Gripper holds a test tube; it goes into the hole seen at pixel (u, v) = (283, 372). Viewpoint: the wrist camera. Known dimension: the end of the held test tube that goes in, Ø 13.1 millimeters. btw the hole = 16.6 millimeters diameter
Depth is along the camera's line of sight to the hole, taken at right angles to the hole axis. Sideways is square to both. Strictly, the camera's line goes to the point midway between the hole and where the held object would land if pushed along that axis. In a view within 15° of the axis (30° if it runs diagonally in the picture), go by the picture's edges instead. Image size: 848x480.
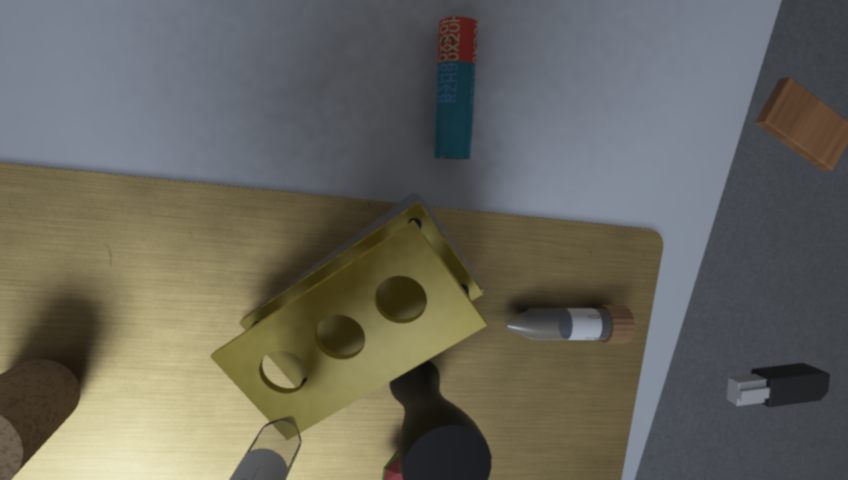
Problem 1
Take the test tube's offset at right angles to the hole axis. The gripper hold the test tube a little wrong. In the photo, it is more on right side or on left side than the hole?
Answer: Right side
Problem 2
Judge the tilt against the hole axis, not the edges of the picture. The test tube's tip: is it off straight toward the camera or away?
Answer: Away, by 10°.
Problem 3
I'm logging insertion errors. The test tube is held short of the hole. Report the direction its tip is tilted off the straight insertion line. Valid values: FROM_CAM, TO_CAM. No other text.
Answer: FROM_CAM
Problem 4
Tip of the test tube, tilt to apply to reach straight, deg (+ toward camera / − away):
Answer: 10°
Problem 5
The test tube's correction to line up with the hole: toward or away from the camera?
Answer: Toward
